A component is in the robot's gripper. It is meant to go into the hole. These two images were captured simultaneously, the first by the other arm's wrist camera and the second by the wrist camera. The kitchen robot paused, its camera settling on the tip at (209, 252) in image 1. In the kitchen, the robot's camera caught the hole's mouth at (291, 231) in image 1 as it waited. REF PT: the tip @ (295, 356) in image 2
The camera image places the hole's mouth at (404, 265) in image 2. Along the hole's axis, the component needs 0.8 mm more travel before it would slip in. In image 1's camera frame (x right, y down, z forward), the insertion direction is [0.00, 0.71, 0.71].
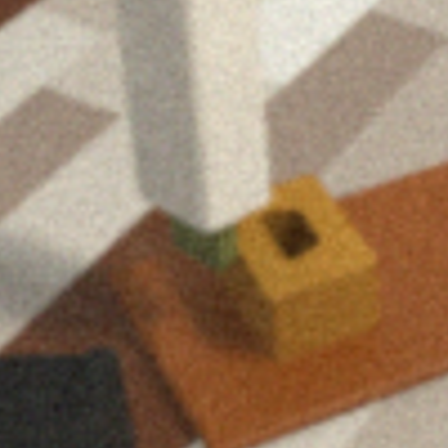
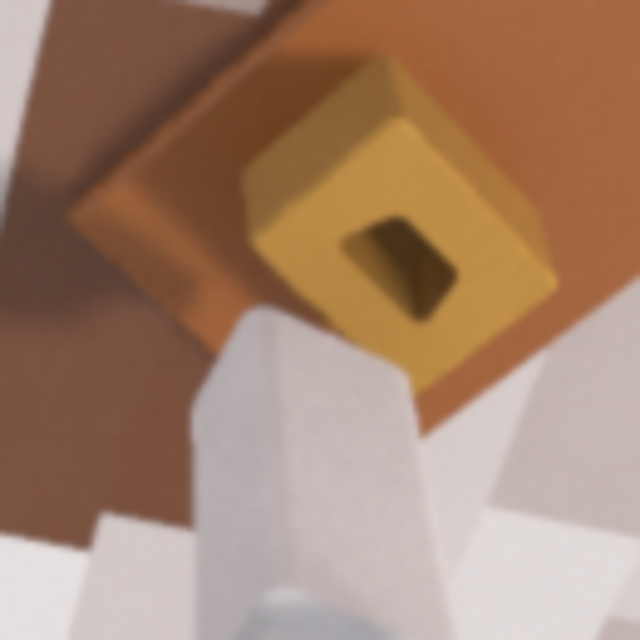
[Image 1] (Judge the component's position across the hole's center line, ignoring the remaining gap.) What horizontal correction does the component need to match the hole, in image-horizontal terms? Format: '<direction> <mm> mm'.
right 10 mm
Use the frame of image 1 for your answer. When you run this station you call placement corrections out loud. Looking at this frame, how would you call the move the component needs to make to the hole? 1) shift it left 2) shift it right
2
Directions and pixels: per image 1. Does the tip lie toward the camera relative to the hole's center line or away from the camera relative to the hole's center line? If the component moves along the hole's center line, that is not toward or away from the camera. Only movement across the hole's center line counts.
Toward
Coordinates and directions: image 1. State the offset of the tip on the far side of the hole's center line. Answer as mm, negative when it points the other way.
-3
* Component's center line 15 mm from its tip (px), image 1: (198, 137)
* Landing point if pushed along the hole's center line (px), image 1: (210, 257)
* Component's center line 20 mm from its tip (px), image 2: (308, 478)
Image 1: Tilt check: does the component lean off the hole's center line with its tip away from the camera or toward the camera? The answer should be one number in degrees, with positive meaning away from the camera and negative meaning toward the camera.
-8.0
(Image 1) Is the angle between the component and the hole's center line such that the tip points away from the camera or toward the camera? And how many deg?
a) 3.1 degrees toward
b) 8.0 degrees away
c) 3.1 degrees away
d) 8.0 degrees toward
d
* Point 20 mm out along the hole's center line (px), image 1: (277, 91)
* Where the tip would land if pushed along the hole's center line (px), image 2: (294, 350)
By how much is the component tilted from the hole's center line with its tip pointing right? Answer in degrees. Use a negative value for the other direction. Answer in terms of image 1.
-2.2
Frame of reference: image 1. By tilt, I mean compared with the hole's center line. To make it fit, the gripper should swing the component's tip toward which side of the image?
Right
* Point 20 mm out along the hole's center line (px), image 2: (434, 420)
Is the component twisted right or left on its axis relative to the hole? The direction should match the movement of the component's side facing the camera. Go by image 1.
Right
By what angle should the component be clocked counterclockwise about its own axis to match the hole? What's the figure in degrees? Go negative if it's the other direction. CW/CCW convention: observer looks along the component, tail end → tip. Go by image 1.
-20.2
